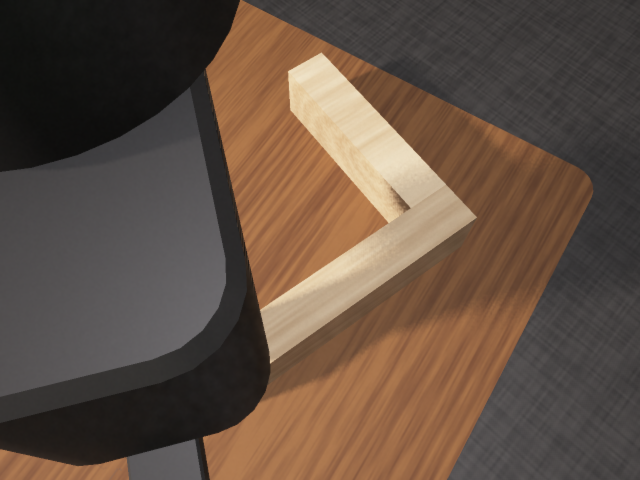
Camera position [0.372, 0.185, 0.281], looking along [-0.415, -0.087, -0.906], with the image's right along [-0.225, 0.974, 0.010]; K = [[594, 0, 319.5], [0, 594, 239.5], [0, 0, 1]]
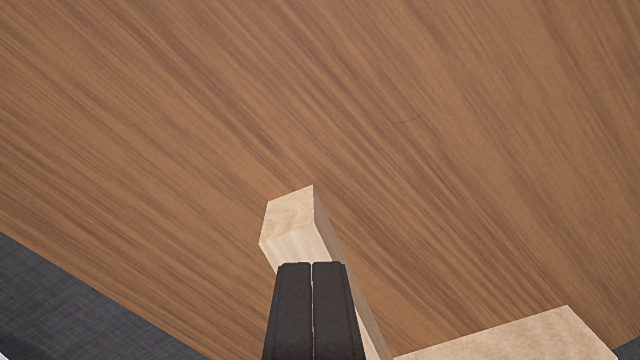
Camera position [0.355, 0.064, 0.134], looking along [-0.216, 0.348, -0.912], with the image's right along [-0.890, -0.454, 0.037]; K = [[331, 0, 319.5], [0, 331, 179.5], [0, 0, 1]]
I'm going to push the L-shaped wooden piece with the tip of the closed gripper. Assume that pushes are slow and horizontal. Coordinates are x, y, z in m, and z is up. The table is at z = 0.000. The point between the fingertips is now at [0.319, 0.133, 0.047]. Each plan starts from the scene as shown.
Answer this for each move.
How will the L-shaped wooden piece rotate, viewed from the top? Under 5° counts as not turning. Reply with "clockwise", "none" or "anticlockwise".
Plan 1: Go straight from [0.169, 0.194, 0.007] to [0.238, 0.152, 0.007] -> anticlockwise
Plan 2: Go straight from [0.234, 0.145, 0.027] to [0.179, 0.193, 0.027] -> clockwise
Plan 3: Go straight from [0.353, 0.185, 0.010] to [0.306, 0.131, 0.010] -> clockwise
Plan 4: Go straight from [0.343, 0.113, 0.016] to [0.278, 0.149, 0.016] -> none
